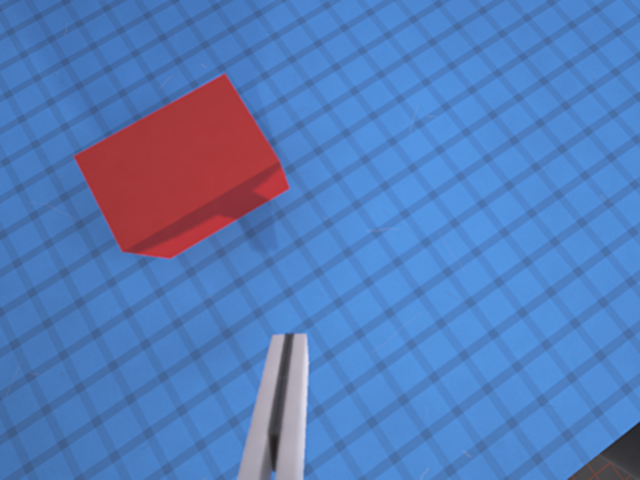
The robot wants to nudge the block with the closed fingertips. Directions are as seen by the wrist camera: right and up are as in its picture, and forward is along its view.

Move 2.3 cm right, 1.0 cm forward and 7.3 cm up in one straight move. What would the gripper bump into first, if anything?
Nothing

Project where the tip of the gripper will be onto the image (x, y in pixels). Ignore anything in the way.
(365, 110)

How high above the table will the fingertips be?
1.9 cm

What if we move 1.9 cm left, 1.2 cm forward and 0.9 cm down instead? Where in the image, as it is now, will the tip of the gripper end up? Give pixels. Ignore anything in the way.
(236, 362)

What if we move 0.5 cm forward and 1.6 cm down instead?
(292, 394)
